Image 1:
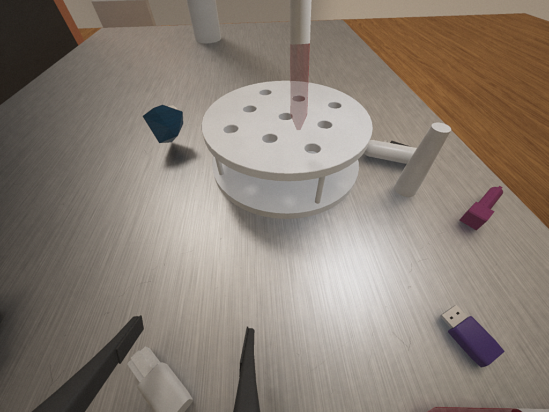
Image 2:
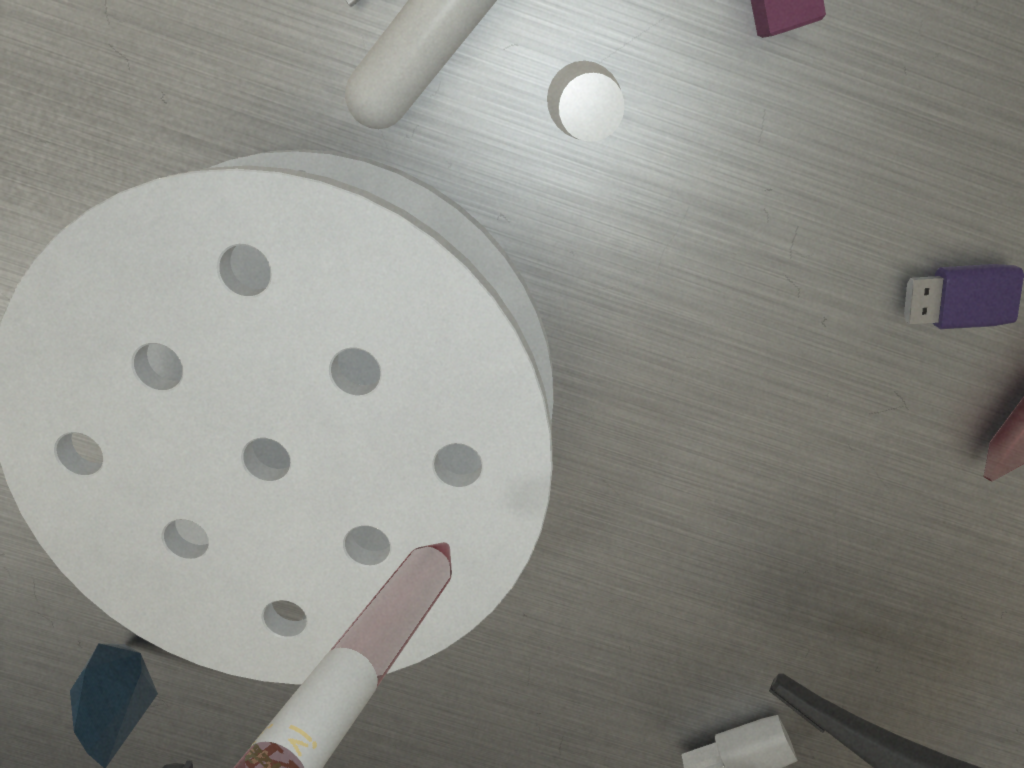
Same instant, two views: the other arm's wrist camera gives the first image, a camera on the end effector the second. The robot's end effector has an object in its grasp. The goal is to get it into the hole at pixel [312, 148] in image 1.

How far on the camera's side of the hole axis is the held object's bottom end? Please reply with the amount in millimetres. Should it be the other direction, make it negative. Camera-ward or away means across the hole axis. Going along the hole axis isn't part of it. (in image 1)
+5.7
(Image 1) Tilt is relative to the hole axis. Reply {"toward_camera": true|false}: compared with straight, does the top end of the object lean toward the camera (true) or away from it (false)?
{"toward_camera": false}
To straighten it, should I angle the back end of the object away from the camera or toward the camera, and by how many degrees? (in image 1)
Toward the camera, 13 degrees
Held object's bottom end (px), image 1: (298, 129)
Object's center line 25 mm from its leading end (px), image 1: (299, 92)
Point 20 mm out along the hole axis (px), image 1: (315, 125)
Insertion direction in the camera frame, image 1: [0.01, 0.64, 0.77]
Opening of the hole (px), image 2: (457, 466)
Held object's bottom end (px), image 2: (444, 547)
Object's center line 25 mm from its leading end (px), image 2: (405, 599)
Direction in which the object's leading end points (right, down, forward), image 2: [0.28, -0.29, 0.91]
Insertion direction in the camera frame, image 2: [0.05, -0.36, 0.93]
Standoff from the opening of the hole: 19.5 mm
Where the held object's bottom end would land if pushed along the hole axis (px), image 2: (453, 508)
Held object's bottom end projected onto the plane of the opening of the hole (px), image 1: (296, 151)
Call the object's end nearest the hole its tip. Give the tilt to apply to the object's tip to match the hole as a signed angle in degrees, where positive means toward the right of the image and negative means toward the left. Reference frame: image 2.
-14°
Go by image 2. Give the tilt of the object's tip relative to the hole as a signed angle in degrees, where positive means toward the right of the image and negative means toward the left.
+14°
